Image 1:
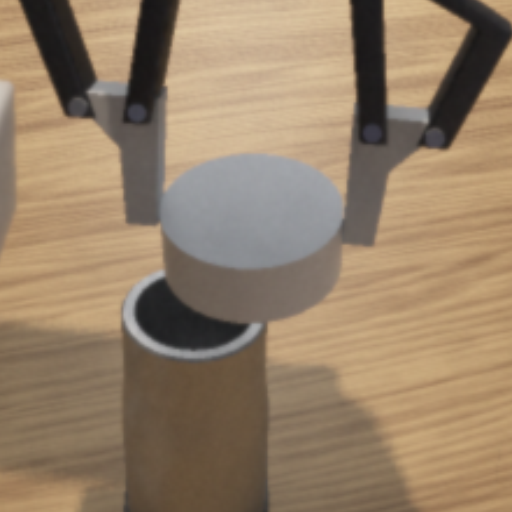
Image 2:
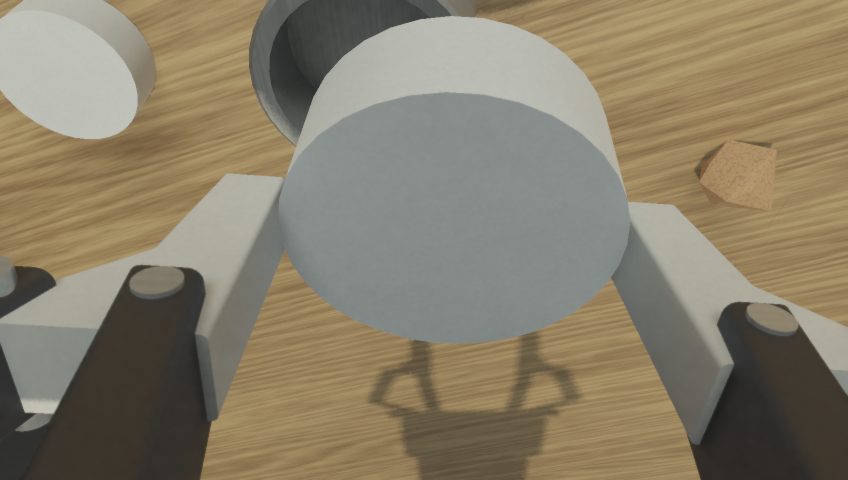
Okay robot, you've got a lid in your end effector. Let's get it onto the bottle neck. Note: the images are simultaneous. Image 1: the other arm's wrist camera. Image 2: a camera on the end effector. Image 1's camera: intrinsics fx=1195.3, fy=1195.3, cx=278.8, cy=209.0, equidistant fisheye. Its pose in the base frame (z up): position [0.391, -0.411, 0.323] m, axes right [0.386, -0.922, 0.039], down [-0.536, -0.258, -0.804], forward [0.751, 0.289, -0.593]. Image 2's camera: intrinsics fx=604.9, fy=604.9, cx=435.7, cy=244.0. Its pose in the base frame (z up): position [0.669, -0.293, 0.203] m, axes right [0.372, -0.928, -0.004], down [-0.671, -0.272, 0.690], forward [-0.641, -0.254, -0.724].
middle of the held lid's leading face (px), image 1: (252, 262)
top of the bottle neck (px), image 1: (194, 309)
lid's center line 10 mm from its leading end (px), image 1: (252, 233)
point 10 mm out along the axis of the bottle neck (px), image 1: (193, 281)
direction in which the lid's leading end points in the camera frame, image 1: [0.00, 0.78, 0.62]
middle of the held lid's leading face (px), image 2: (455, 159)
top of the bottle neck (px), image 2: (364, 83)
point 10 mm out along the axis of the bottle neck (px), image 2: (359, 112)
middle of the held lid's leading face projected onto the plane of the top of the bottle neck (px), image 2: (453, 95)
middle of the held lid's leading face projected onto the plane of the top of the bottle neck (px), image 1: (251, 317)

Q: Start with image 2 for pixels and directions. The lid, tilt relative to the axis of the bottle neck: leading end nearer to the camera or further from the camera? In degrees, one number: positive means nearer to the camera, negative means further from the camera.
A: 2

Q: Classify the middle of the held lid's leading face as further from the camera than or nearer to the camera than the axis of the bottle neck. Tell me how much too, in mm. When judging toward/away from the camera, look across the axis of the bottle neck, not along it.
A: further, 1 mm

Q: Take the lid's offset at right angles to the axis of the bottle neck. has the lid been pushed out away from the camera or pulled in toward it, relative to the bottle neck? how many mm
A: pushed out away from the camera, 1 mm

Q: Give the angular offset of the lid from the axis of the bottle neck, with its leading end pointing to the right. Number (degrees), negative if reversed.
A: 2

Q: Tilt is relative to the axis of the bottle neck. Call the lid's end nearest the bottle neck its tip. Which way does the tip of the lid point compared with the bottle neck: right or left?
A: Right
